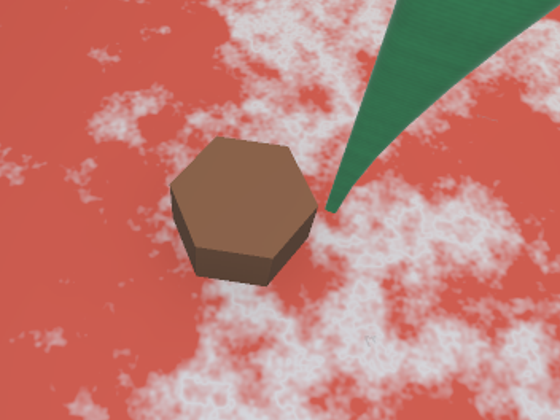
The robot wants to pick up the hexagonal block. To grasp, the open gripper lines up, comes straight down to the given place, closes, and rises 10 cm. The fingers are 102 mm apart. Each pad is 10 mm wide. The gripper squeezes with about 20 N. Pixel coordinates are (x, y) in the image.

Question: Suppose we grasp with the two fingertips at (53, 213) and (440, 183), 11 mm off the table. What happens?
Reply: It's held firmly, and lifts cleanly.
